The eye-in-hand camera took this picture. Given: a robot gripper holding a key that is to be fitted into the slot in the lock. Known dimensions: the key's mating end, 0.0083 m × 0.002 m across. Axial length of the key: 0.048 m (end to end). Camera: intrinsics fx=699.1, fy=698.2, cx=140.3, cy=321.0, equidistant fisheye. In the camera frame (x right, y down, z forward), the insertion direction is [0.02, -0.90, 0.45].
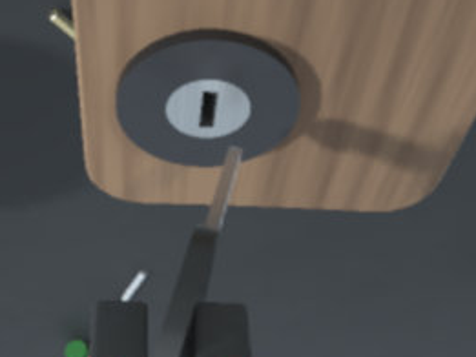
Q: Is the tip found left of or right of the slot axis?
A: Right

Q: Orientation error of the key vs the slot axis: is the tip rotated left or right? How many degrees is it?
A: 16 deg right

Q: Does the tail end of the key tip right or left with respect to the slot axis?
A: Left

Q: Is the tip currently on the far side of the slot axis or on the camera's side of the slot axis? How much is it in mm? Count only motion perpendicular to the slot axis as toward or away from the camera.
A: 4 mm to the far side

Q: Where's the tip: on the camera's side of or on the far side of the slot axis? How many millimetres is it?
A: 4 mm to the far side

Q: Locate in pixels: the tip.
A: [235, 152]

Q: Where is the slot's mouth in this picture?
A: [208, 109]

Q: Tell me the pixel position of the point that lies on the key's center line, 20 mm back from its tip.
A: [207, 247]

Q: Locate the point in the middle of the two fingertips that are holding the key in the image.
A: [167, 346]

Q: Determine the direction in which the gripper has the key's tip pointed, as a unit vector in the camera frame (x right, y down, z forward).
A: [0.29, -0.86, 0.43]

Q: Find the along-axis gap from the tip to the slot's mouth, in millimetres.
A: 7

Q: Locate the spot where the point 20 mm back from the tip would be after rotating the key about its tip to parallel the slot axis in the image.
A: [243, 252]

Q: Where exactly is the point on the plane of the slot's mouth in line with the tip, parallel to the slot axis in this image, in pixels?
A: [233, 123]
